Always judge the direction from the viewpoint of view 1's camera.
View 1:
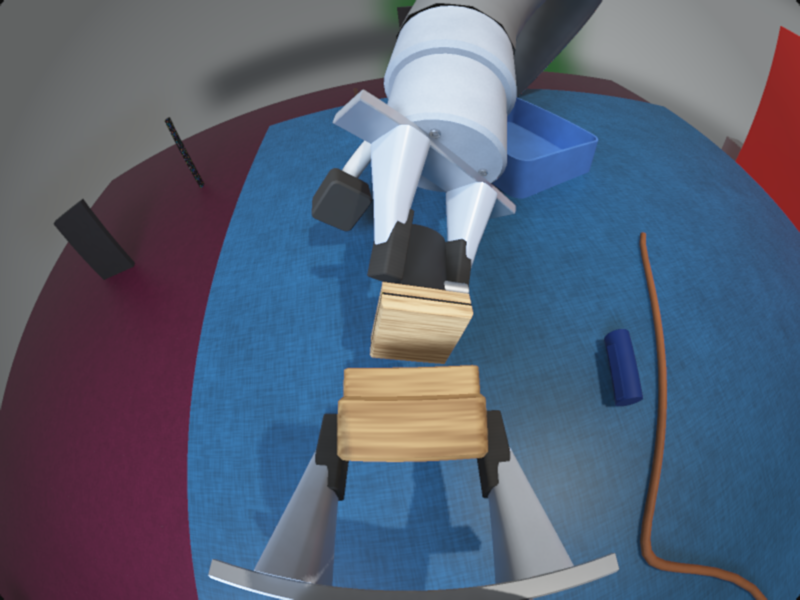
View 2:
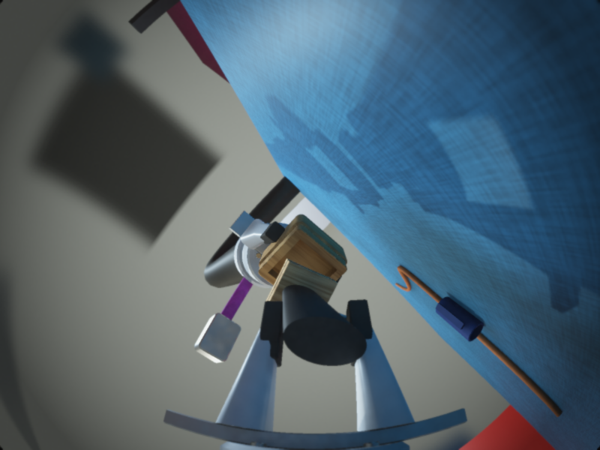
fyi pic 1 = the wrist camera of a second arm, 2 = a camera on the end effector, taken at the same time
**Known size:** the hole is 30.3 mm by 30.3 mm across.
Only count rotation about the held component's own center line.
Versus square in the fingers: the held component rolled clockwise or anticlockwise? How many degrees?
anticlockwise, 28°
